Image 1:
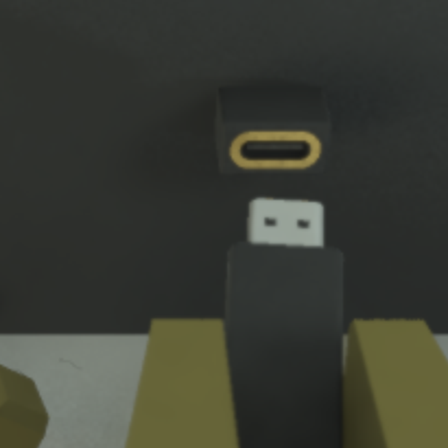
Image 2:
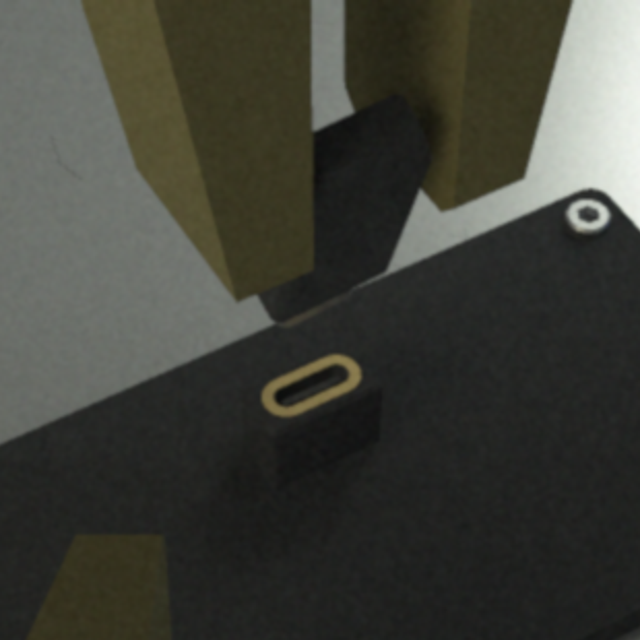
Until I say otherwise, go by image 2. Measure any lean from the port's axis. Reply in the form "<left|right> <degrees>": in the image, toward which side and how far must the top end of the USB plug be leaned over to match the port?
left 6
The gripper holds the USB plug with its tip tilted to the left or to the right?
The tip is tilted to the left.
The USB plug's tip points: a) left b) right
a
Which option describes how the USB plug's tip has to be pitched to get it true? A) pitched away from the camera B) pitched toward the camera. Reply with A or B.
B
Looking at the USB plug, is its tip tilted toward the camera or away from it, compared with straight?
away
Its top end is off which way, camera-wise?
Toward the camera.
